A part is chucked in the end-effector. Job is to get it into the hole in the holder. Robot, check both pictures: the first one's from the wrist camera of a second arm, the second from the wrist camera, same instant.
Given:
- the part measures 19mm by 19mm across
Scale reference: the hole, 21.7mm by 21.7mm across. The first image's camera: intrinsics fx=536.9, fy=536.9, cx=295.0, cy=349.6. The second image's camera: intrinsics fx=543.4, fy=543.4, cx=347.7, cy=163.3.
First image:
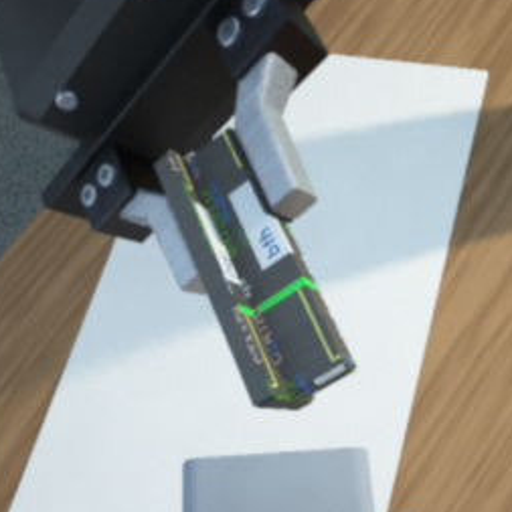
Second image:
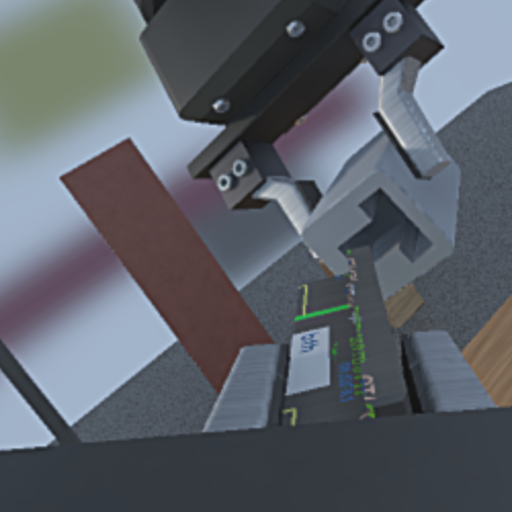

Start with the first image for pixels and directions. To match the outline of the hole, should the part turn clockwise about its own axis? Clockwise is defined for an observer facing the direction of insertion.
No
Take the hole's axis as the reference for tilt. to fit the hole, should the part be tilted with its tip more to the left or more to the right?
left
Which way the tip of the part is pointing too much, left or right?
It points too much to the right.
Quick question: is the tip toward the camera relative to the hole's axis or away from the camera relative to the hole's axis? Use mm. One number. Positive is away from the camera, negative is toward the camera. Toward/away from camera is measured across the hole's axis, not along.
+1
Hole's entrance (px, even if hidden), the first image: (269, 463)
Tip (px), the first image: (313, 390)
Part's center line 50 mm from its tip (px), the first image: (228, 202)
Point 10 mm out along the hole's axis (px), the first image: (266, 413)
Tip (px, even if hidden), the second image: (340, 288)
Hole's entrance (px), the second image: (378, 239)
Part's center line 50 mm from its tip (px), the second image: (348, 407)
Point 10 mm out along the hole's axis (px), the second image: (371, 258)
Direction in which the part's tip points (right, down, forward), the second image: [-0.04, -0.15, 0.99]
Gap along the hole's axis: 14 mm
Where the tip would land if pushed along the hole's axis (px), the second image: (352, 259)
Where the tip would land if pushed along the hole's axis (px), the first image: (319, 460)
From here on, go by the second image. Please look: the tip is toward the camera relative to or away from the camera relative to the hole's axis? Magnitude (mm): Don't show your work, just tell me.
Away, 9 mm
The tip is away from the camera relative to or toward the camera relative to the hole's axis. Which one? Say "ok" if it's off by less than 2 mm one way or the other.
Away
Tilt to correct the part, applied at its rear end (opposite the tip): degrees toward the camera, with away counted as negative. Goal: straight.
-16°
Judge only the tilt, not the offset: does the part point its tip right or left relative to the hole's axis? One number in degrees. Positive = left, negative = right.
+10
